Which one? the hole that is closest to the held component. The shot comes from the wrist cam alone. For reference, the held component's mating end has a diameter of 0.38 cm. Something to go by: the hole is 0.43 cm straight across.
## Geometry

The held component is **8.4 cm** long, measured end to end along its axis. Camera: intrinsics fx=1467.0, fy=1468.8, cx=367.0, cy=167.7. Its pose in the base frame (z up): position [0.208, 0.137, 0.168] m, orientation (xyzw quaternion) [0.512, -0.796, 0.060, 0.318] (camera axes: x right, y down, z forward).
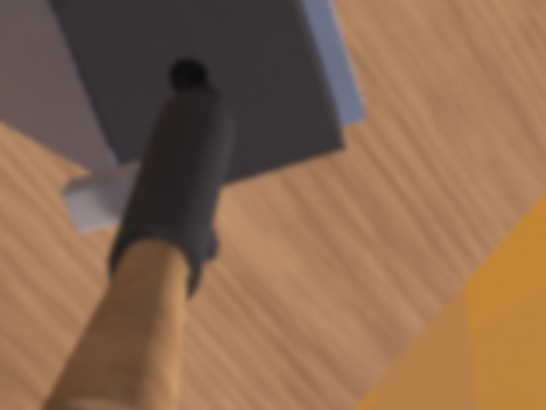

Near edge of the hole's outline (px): [188, 57]
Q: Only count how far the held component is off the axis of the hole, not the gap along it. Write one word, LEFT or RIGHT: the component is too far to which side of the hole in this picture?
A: RIGHT
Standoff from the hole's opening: 7.1 mm
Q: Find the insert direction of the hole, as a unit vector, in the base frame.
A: [0.00, -0.50, -0.87]
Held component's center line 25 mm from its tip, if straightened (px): [206, 218]
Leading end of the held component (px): [203, 100]
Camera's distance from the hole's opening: 15.2 cm
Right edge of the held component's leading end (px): [222, 101]
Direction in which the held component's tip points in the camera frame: [0.01, -0.41, 0.91]
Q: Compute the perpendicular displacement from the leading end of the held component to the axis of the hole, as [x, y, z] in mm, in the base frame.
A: [0.1, 1.3, -0.8]
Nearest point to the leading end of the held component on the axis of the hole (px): [188, 104]
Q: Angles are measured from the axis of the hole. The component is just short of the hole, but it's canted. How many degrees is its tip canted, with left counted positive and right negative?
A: -7°
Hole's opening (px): [188, 77]
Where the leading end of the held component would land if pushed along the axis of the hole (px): [202, 73]
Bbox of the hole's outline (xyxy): [167, 57, 209, 96]
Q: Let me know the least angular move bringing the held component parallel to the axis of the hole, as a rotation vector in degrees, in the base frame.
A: [6, -3, 2]
